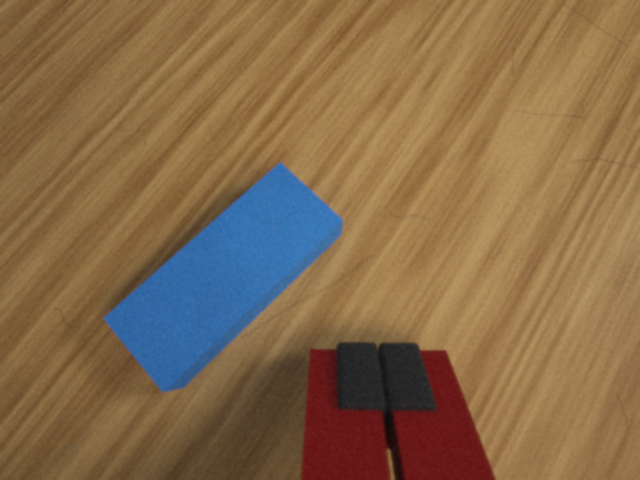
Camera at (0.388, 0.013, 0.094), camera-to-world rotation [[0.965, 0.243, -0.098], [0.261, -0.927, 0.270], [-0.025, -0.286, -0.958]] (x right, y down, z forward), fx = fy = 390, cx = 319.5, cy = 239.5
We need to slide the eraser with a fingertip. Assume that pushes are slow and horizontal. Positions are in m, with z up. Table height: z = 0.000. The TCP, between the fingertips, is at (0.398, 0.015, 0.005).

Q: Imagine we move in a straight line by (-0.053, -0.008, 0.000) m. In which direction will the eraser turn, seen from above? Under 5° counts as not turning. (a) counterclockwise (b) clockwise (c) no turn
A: b
